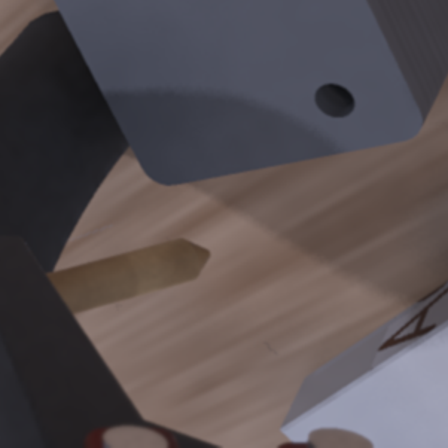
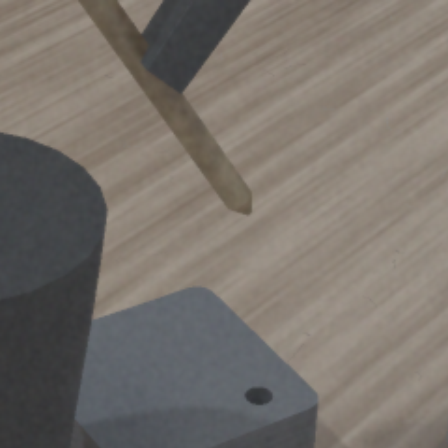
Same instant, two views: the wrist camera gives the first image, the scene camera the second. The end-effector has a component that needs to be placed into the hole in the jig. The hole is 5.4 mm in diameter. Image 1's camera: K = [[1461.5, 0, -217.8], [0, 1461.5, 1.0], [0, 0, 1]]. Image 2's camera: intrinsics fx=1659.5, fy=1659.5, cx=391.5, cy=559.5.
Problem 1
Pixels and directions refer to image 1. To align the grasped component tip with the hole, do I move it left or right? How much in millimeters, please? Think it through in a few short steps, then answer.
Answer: Tip at (207, 253), hole at (334, 100)
Gap along the axis ≈ 40.8 mm
Pushed straight in, it lands at (310, 89)
Its miss has a component of 26.2 px left
Scale that way ≈ 7.65 px/mm
Offset = 26.2 / 7.65 = 3.4 mm
Answer: right, 3.4 mm
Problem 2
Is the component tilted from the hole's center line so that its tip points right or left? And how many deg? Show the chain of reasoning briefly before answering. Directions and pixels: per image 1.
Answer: Tip at (207, 253)
10 mm back along its center line: (136, 273)
If it were straight, that would be at (177, 302)
The difference has a component of 50.4 px left
At about 9.07 px/mm, that's 50.4 / 9.07 = 5.6 mm
Its back end leans asin(5.6 / 10) = 34° that way, so its tip points right
Answer: right, 34°
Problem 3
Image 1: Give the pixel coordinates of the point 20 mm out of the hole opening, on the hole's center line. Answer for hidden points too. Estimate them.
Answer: (289, 176)
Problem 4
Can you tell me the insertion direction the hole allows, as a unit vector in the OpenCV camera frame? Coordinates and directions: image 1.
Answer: [0.56, -0.44, 0.71]
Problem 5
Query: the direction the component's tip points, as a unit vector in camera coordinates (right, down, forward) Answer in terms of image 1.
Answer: [0.93, -0.17, 0.33]
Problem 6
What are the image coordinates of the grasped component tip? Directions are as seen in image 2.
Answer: (249, 213)
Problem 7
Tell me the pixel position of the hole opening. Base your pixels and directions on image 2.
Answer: (258, 395)
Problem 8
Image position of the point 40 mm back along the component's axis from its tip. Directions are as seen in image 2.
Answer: (116, 26)
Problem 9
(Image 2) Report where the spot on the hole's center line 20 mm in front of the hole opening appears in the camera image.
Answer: (263, 312)
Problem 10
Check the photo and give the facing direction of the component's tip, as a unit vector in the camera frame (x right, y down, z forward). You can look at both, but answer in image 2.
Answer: [0.48, 0.63, 0.61]
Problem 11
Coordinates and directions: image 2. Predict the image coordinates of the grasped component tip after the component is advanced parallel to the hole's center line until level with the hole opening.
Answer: (241, 393)
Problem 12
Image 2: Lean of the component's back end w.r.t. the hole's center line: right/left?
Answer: left
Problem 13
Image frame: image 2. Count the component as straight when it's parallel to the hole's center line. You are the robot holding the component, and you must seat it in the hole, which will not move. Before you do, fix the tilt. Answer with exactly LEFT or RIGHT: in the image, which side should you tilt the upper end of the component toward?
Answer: RIGHT
